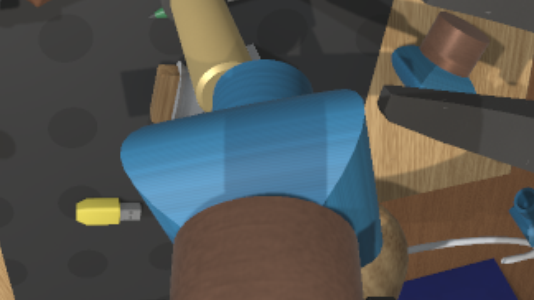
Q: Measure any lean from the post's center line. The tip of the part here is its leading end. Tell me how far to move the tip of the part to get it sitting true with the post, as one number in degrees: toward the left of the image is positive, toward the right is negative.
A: 15°

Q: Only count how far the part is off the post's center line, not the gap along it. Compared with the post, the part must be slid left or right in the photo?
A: Left

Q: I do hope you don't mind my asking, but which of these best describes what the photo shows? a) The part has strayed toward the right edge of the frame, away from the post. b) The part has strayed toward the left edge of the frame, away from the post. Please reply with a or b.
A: a

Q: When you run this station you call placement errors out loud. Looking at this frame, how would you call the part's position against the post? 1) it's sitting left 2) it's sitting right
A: 2

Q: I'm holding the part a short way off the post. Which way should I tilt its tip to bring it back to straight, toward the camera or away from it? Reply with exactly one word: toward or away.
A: away

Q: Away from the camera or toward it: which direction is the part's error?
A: Toward the camera.

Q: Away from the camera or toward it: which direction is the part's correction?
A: Away from the camera.

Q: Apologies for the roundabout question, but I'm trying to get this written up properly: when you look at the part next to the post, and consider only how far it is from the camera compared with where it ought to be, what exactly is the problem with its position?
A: It's too close to the camera
